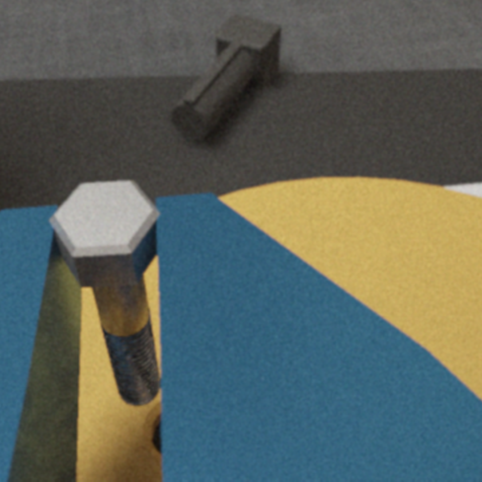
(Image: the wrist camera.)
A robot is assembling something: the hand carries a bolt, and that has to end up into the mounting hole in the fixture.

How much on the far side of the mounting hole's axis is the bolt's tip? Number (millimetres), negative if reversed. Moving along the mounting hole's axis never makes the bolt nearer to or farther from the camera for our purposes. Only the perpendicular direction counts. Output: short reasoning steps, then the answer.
Bottom at (139, 385), mounting hole at (176, 428)
Gap along the axis ≈ 9.0 mm
Pushed straight in, it lands at (145, 416)
Its miss has a component of 18.8 px away from the camera
Scale that way ≈ 6.87 px/mm
Offset = 18.8 / 6.87 = 2.7 mm
So: 2.7
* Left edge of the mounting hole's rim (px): (150, 434)
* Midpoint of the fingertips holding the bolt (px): (116, 244)
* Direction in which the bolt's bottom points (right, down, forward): [0.05, 0.72, 0.69]
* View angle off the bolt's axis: 28 degrees
